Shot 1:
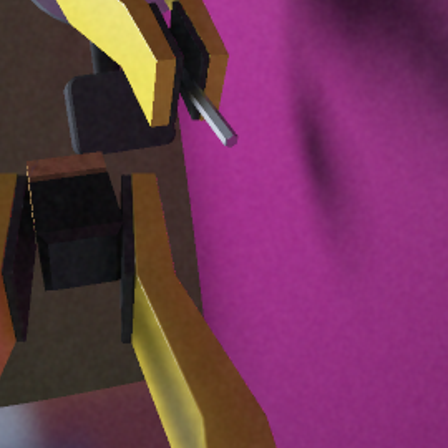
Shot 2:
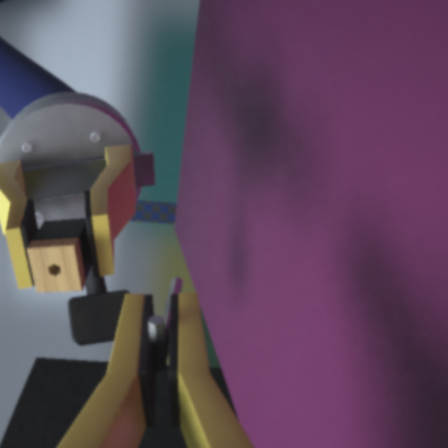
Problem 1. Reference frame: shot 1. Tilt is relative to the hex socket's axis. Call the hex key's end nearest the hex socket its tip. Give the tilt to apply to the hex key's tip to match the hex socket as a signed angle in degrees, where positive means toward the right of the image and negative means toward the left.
-5.3°
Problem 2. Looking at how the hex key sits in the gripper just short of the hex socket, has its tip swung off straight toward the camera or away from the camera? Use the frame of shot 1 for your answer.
Its tip has swung 3.6° away from the camera.
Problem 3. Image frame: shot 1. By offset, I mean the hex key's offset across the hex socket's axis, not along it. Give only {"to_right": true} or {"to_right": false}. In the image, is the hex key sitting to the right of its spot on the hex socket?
{"to_right": true}
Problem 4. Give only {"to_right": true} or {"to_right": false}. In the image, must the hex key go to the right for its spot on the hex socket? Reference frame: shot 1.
{"to_right": false}
